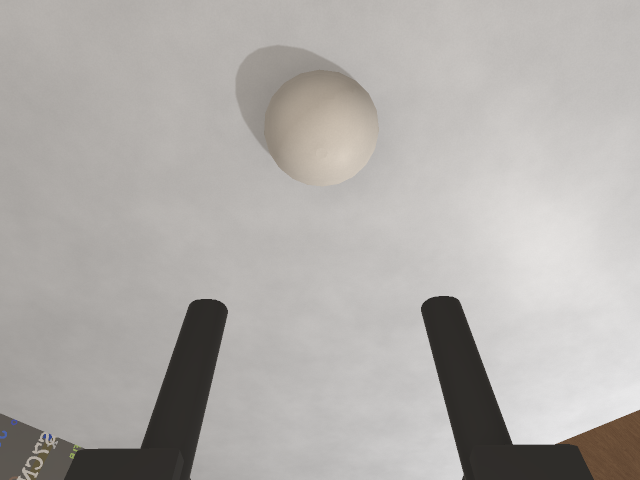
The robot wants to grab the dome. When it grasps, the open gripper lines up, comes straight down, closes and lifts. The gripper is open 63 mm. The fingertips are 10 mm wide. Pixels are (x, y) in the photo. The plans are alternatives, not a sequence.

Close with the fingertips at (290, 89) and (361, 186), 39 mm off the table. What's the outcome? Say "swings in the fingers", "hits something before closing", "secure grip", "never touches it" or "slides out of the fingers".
never touches it

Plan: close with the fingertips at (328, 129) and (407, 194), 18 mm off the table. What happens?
A finger hits the dome on the way in.
